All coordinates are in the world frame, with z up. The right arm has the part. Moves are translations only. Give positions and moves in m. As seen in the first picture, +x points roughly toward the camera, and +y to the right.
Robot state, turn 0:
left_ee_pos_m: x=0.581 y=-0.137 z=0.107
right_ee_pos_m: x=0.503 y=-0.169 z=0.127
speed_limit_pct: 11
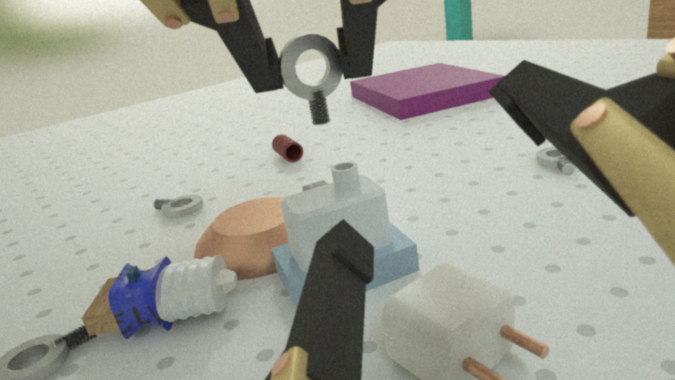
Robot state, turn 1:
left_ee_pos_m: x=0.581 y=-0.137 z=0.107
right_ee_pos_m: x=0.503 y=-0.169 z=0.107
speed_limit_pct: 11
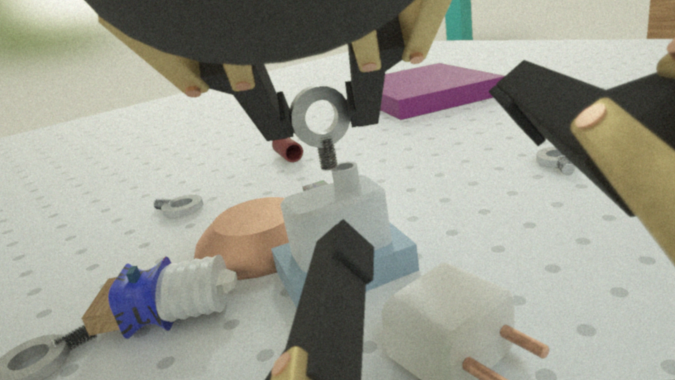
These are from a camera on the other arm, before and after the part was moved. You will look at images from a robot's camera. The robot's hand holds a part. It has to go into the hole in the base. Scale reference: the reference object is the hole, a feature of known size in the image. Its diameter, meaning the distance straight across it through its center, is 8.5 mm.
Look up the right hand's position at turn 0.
x=0.503 y=-0.169 z=0.127
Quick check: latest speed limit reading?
11%
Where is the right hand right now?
x=0.503 y=-0.169 z=0.107
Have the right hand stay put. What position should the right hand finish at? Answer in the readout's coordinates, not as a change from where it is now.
x=0.503 y=-0.169 z=0.107
